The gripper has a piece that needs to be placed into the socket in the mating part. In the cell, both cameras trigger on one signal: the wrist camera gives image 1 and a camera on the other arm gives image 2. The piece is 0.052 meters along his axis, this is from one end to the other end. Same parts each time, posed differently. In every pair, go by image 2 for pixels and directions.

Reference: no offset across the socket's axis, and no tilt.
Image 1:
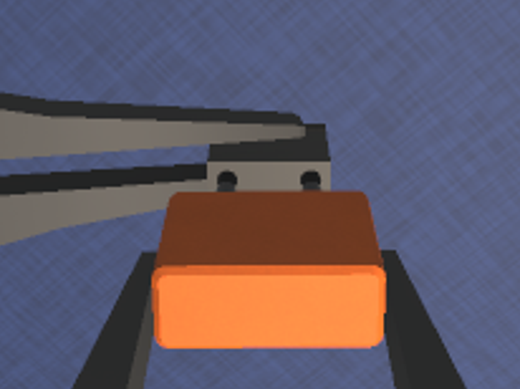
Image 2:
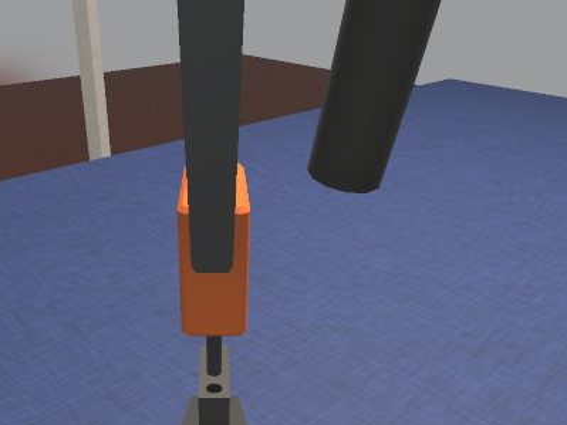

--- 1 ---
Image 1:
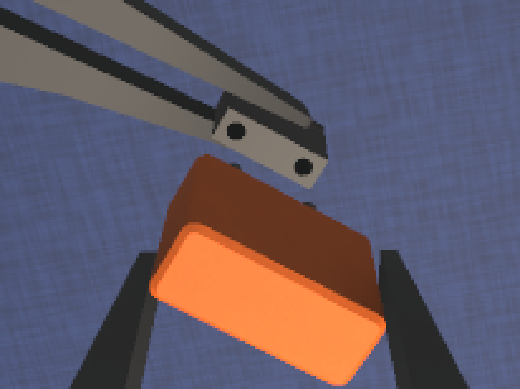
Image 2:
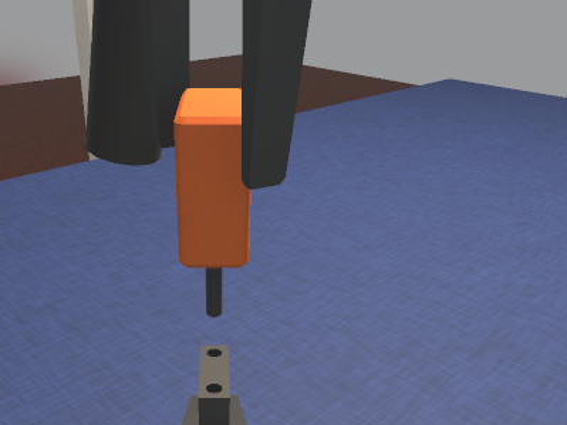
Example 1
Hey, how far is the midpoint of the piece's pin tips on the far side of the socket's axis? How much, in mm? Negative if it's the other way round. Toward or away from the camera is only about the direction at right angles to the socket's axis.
0.0
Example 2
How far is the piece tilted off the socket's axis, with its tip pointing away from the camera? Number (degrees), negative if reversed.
0
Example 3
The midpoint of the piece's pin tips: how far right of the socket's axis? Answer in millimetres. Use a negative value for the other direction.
0.0
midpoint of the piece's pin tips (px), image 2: (214, 298)
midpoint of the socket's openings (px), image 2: (214, 369)

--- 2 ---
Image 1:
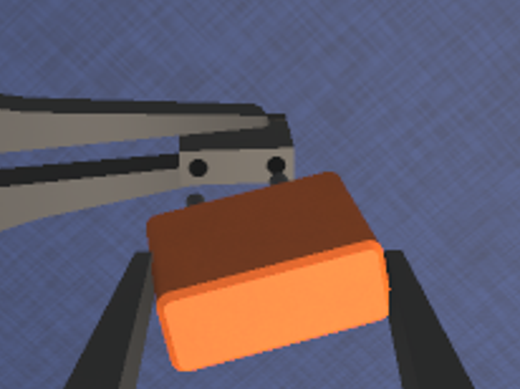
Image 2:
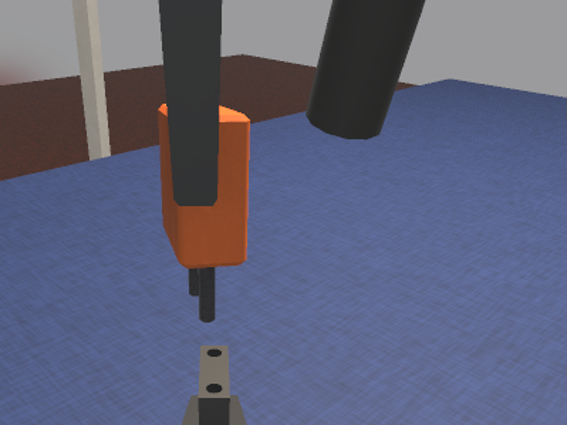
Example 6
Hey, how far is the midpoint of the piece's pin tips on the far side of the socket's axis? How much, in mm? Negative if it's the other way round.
-1.0
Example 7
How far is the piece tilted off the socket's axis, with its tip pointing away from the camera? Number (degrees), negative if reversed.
-6
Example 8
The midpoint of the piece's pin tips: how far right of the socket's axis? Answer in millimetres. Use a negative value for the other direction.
-3.6
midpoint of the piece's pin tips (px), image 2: (201, 306)
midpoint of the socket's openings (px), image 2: (214, 369)

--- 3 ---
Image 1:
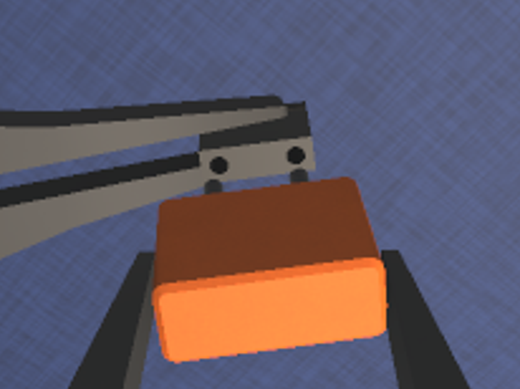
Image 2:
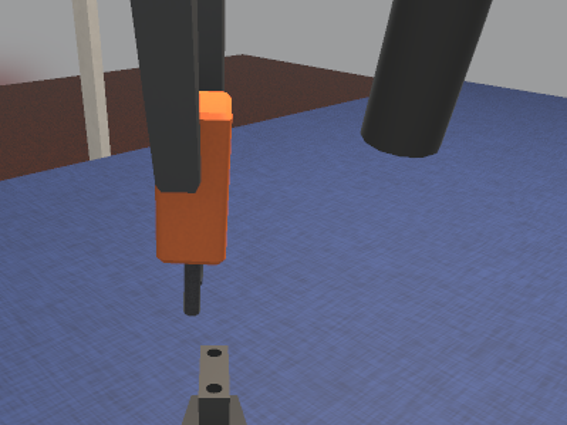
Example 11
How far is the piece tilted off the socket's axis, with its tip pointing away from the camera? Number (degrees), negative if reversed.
-2
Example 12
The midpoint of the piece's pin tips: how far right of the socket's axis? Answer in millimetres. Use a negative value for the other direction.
-5.8
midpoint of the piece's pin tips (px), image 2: (193, 298)
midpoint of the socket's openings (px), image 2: (214, 369)

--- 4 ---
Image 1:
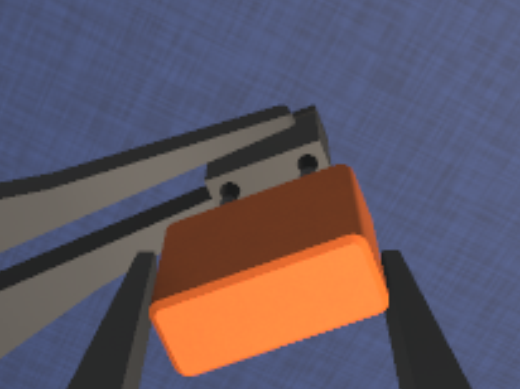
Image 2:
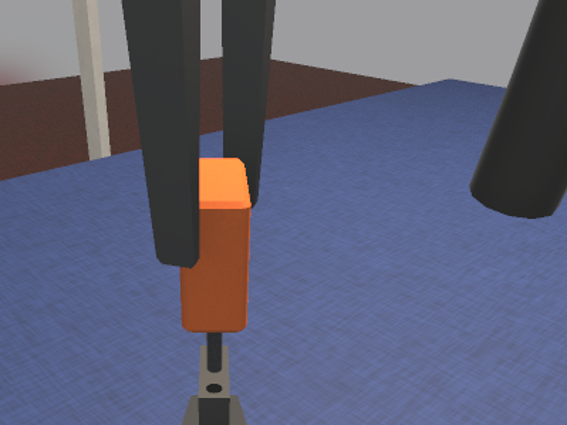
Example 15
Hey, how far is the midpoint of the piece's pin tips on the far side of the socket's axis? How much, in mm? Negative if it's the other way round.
0.1
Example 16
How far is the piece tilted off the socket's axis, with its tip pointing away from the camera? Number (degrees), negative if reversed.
0
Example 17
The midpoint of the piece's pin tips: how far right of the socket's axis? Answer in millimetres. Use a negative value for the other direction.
0.1
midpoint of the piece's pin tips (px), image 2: (214, 351)
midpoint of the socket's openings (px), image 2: (214, 369)

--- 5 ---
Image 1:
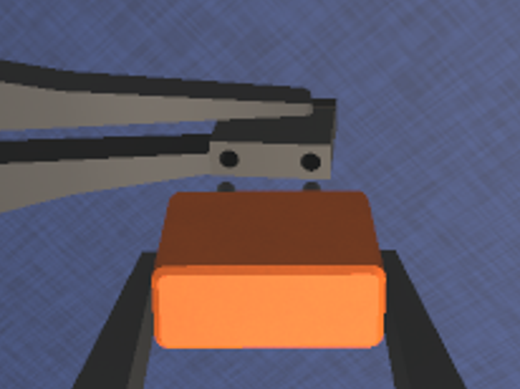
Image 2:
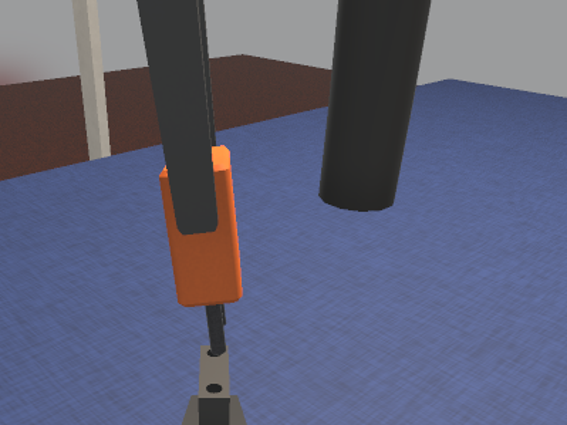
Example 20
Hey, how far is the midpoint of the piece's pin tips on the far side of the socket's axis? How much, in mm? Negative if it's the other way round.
1.0
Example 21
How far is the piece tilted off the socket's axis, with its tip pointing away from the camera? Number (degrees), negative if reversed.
-7
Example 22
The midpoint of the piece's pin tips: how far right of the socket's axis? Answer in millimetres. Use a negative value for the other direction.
1.5
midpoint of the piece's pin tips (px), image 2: (219, 338)
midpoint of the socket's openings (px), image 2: (214, 369)
